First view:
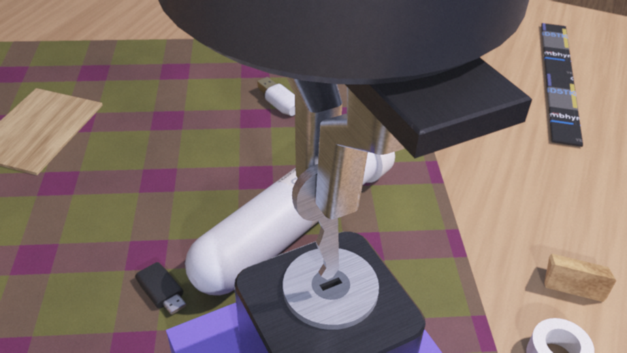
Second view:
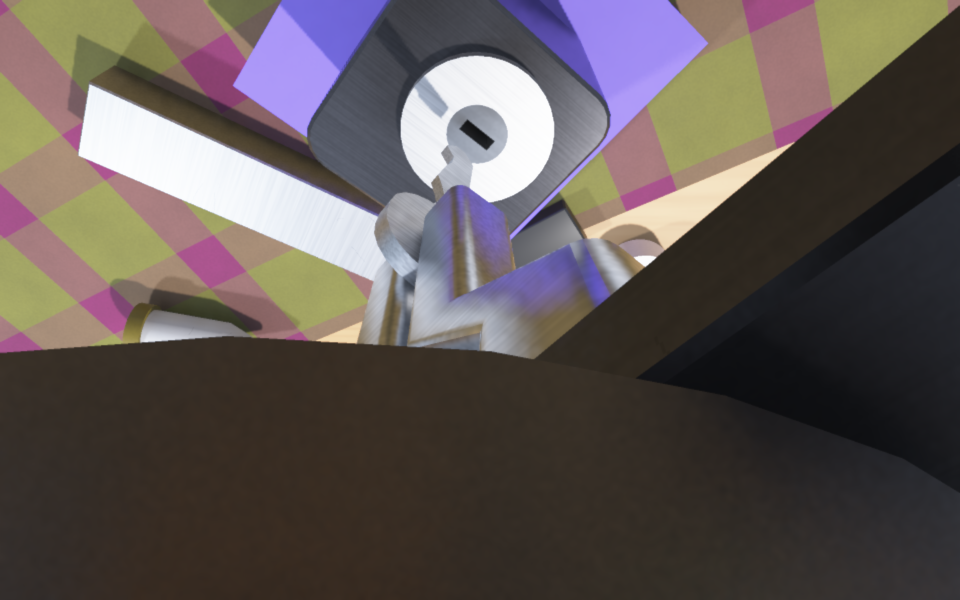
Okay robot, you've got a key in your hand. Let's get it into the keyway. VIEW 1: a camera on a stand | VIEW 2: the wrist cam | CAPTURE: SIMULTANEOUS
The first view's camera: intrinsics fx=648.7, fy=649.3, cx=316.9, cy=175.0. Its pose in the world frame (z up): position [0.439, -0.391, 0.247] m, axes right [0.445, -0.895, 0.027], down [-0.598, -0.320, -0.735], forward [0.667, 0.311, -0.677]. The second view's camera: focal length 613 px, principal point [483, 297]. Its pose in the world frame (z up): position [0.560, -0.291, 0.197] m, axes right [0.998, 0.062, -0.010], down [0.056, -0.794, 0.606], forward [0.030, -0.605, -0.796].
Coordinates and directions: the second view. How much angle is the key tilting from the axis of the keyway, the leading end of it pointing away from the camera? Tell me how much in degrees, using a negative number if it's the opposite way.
3
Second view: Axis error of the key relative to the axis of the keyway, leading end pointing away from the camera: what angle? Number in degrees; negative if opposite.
3
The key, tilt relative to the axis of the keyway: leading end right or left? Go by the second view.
right
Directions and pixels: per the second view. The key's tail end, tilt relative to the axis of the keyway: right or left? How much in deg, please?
3° left
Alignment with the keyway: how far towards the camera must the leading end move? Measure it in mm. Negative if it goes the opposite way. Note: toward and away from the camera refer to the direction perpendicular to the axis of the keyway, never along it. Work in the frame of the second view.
0.6
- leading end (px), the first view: [328, 276]
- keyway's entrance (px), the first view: [330, 284]
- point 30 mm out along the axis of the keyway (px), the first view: [335, 220]
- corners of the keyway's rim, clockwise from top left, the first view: [319, 285], [338, 277], [342, 283], [322, 291]
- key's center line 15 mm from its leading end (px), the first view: [327, 245]
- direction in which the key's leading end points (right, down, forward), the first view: [0.04, 0.73, 0.69]
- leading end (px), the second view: [457, 153]
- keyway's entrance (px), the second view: [477, 135]
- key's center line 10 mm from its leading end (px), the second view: [453, 173]
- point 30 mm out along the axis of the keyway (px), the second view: [473, 206]
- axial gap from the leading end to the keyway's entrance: 8.4 mm
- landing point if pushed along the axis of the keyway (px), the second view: [459, 136]
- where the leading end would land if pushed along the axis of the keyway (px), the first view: [327, 292]
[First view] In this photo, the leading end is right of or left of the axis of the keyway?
left
